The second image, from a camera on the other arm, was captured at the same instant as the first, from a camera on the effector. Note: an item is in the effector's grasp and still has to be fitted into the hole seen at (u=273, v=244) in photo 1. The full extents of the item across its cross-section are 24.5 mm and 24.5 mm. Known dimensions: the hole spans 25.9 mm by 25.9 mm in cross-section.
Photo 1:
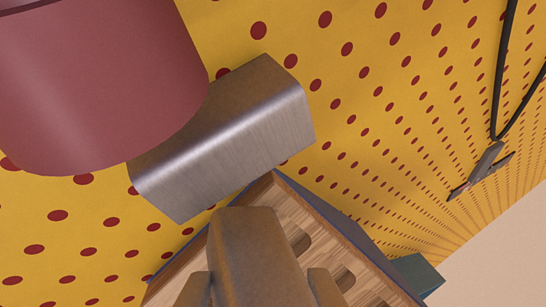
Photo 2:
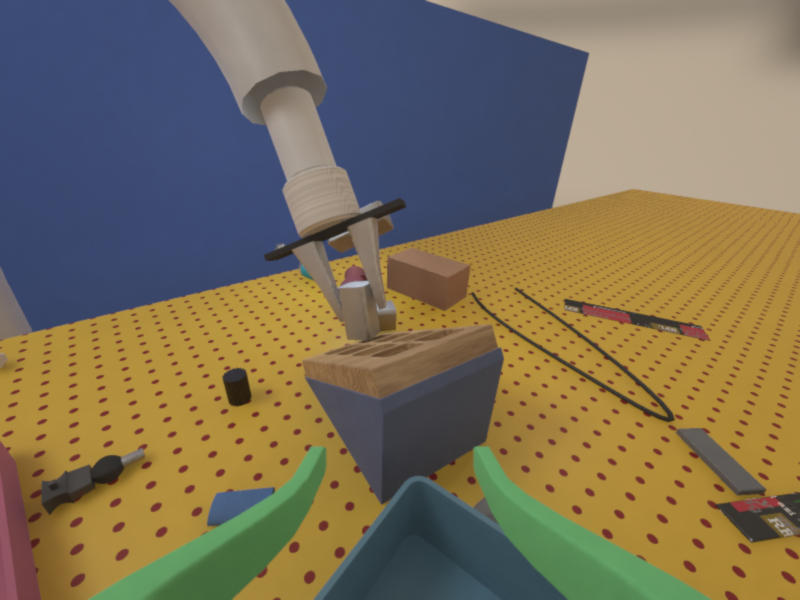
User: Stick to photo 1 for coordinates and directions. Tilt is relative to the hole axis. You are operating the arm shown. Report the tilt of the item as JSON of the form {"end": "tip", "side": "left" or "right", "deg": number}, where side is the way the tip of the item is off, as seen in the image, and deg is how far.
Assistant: {"end": "tip", "side": "left", "deg": 9.8}

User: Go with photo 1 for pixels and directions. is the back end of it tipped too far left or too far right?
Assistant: right

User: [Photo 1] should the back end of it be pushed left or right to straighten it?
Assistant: left

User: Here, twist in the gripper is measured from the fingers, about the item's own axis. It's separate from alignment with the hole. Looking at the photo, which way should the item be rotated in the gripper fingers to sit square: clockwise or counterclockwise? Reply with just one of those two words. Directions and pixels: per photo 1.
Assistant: counterclockwise

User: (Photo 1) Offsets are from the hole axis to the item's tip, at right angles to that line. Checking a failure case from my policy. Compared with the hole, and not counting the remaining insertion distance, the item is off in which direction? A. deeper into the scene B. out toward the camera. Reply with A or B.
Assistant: B

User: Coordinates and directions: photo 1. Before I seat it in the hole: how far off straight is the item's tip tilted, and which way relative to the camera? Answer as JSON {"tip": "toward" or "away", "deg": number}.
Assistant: {"tip": "toward", "deg": 11.4}

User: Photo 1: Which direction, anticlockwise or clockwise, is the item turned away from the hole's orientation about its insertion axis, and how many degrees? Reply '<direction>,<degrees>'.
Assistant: anticlockwise,35.6

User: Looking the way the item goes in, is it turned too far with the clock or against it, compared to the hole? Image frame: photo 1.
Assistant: Against it

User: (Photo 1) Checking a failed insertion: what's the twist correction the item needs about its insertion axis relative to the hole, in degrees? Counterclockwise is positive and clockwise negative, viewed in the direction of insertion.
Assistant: -35.6°

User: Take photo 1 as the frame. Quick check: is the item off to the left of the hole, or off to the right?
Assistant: It's off to the left.

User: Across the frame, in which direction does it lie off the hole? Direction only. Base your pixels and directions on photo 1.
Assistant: left

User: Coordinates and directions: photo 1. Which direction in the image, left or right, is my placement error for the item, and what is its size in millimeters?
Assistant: Left, 12.5 mm
